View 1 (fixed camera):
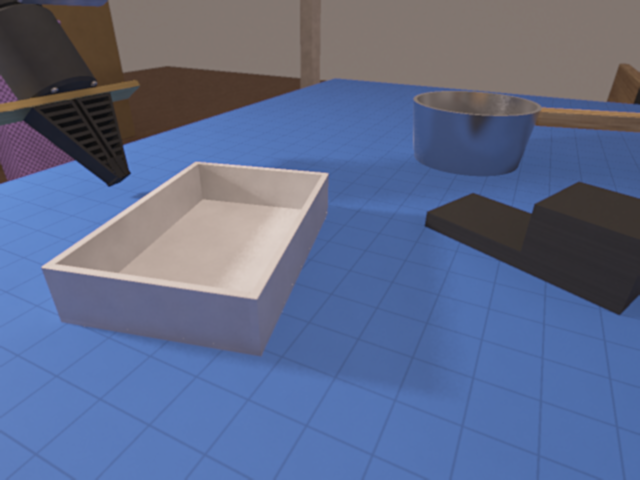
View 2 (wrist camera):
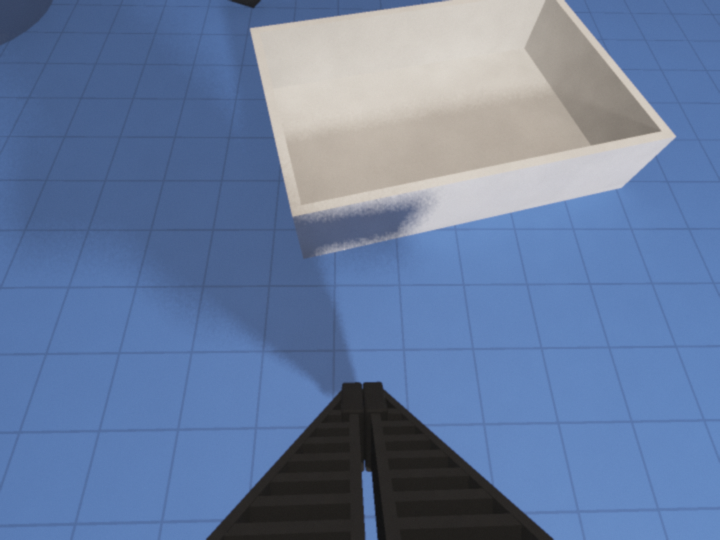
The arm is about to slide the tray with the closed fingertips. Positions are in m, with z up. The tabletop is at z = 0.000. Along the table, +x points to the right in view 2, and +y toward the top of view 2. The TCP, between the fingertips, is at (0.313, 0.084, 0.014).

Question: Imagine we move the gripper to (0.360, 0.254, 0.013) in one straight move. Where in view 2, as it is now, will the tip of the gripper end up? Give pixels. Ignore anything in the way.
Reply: (450, 69)

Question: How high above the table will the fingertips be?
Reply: 0.013 m

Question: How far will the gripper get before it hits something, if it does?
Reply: About 0.069 m

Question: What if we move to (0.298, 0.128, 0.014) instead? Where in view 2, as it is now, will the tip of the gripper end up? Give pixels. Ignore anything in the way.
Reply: (322, 286)

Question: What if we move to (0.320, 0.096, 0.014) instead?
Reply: (382, 371)

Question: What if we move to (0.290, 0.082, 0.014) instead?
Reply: (292, 416)
